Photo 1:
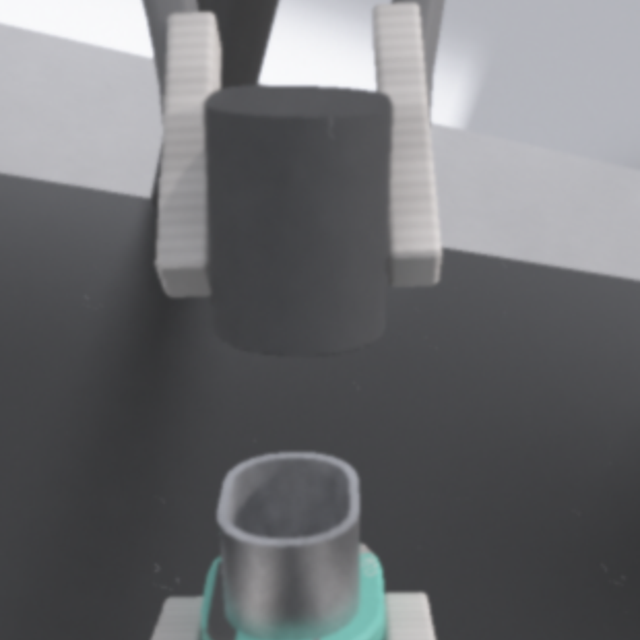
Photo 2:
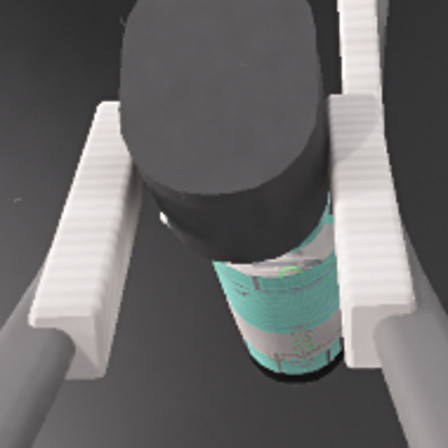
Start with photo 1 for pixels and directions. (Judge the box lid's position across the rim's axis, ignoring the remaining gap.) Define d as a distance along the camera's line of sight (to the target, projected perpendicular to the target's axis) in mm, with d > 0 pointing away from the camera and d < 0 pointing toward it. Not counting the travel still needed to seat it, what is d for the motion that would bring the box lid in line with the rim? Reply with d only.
-7.8
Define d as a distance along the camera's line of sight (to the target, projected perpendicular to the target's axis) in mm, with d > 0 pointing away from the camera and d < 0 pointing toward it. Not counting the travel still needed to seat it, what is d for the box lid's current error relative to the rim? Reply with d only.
7.8
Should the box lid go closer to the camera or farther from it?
Closer
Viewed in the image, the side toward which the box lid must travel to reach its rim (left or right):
Left
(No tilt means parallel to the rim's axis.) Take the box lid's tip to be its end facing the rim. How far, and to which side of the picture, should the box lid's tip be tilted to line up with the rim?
2° to the right
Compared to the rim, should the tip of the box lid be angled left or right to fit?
Right.
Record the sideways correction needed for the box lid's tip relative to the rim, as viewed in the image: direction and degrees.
Right, 2°
